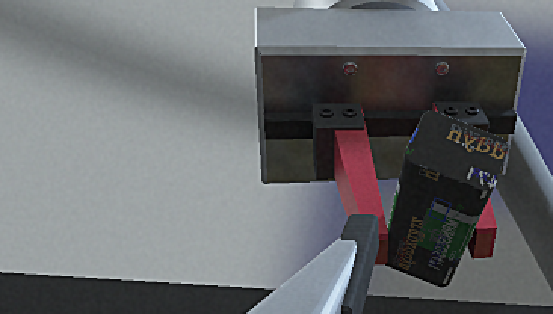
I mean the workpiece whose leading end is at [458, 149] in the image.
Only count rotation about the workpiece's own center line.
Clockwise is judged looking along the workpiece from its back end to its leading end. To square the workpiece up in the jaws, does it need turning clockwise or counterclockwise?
Clockwise
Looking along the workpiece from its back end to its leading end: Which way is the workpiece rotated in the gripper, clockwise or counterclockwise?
Counterclockwise
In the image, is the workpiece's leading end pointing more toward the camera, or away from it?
Toward
